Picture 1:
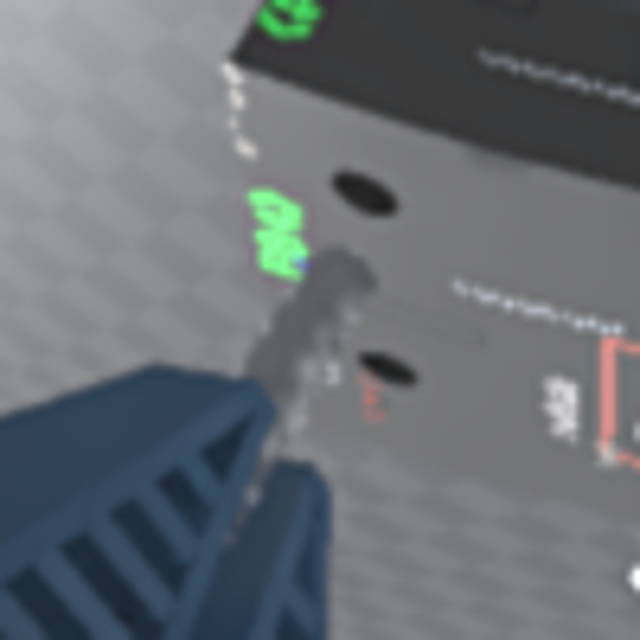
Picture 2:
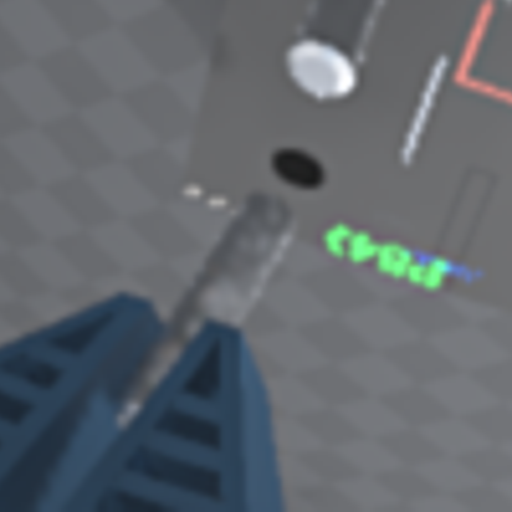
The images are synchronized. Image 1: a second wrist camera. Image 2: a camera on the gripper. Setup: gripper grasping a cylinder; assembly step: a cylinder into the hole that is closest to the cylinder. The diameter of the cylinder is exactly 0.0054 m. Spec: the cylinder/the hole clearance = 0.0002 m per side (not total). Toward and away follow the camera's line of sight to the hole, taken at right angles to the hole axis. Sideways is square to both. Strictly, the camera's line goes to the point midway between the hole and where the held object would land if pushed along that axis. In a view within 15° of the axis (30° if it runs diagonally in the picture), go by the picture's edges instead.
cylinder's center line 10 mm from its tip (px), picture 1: (296, 348)
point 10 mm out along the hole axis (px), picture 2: (273, 234)
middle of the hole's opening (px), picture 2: (298, 168)
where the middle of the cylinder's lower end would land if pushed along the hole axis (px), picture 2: (292, 158)
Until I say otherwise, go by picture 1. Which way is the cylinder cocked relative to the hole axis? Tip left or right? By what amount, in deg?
5° right
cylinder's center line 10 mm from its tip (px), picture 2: (232, 275)
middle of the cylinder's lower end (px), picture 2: (273, 208)
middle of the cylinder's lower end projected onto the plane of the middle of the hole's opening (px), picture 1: (379, 194)
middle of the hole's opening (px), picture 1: (364, 194)
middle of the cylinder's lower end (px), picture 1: (347, 264)
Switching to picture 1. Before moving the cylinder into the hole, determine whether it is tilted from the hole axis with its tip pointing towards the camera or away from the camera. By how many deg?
7° away
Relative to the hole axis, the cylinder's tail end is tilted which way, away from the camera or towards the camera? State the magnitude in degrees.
7° towards
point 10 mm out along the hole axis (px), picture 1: (323, 285)
